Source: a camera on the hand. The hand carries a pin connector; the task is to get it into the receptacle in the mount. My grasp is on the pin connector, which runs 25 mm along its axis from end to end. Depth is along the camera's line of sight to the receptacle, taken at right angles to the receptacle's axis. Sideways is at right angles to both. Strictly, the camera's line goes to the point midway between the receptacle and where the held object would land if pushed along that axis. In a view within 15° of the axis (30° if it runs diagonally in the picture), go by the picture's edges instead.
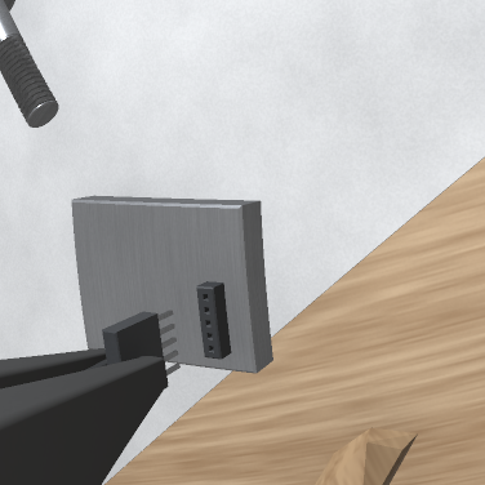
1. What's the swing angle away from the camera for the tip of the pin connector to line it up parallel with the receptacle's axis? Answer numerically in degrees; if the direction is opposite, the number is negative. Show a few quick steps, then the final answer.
If it were straight, the pin connector would be seen about 39° from end-on
It's seen about 39° from end-on
Its rear end leans 39 - 39 = 0°
Answer: 0
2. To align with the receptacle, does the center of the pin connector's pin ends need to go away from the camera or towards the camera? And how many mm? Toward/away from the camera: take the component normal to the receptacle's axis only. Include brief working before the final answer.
Tip at (174, 339), receptacle at (208, 323)
Gap along the axis ≈ 9.6 mm
Pushed straight in, it lands at (193, 328)
Its miss has a component of 15.2 px away from the camera
Scale that way ≈ 2.93 px/mm
Offset = 15.2 / 2.93 = 5.2 mm
Answer: towards, 5.2 mm
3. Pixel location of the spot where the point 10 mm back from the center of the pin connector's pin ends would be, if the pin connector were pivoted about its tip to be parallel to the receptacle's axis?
(153, 351)
